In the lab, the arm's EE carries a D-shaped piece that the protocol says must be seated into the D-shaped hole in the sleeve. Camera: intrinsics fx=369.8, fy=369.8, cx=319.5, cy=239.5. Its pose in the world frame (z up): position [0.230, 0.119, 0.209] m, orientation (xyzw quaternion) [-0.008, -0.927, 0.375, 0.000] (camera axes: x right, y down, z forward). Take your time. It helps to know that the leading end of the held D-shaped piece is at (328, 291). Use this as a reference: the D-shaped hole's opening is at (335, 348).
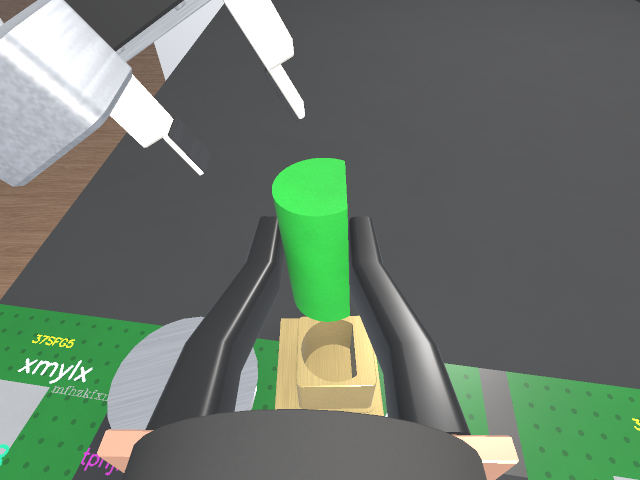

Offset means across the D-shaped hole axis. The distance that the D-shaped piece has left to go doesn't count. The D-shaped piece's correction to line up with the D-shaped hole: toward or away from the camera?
Toward
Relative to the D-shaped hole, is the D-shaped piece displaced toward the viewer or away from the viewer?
Away from the viewer
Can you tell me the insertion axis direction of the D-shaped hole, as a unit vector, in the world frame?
[0.00, 0.00, -1.00]
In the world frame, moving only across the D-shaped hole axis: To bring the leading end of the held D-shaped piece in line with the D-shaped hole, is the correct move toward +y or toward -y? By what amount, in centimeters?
+y, 1.5 cm
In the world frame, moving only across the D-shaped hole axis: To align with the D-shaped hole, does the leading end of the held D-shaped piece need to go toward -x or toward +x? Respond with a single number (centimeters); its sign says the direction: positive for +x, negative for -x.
-0.3
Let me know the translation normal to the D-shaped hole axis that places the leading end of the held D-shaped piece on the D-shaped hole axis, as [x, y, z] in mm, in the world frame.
[-3.2, 15.0, 0.0]
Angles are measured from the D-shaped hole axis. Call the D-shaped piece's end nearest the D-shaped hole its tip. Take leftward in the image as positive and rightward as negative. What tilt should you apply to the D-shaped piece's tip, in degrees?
4°
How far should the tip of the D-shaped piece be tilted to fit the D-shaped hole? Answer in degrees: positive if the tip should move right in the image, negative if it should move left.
-4°
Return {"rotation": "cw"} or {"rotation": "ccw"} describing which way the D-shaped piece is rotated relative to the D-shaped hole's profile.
{"rotation": "cw"}
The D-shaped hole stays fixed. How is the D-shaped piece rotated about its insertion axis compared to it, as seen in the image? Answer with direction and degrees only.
clockwise 2 degrees
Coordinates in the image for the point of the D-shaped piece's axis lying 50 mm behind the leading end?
(321, 212)
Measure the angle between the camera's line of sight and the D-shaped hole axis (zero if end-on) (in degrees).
28°
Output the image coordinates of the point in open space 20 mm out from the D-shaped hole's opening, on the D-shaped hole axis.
(336, 327)
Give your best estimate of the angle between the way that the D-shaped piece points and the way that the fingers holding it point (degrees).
89°
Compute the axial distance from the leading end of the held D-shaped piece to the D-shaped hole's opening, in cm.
2.8 cm
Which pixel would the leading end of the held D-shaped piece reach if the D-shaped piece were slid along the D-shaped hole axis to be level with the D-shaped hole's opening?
(327, 322)
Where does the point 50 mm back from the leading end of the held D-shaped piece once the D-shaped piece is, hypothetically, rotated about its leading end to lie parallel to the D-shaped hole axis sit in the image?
(329, 213)
